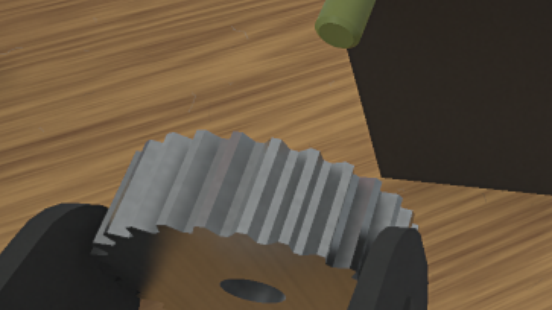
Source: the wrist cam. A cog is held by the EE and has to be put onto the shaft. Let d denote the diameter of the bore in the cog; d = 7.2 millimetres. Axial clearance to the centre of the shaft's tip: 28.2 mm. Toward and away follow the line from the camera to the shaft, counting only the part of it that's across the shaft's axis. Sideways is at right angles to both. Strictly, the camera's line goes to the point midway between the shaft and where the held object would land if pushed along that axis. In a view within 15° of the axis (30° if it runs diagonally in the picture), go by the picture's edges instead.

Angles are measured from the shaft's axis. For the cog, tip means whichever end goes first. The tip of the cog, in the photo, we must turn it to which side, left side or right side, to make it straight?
right
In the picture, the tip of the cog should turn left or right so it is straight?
right
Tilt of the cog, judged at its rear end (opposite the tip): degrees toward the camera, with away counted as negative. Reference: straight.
-6.7°
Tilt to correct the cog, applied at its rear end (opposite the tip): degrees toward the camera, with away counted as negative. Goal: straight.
6.7°
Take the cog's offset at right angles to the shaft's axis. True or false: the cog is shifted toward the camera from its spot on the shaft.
False
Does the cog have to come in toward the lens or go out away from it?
in
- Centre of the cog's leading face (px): [283, 205]
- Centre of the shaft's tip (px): [336, 35]
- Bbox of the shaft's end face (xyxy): [318, 23, 353, 48]
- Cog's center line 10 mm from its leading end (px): [257, 277]
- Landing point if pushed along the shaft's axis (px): [346, 51]
